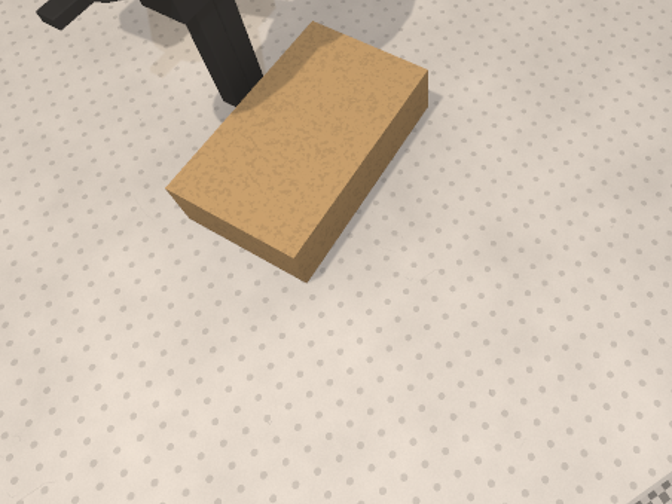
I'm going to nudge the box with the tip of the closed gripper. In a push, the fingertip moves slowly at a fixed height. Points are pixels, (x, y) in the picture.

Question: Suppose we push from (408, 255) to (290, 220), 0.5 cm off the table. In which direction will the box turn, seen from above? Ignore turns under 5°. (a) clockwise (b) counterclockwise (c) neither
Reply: a
